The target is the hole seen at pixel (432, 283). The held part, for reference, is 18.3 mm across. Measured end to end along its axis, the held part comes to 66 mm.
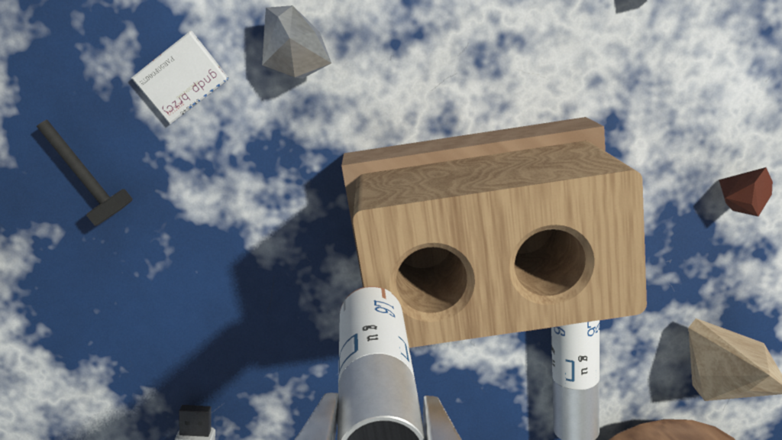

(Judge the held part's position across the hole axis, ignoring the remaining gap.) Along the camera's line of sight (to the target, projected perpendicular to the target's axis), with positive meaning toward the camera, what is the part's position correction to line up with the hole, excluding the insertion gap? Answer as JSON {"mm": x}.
{"mm": 7}
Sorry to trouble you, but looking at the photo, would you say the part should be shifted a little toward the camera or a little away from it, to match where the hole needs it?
toward
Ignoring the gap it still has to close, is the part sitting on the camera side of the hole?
No
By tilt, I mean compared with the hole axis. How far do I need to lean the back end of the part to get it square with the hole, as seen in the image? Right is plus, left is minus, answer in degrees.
-2°
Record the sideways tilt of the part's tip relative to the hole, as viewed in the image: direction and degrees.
Left, 2°
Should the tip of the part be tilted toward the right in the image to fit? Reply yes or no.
yes
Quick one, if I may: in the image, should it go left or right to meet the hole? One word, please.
right
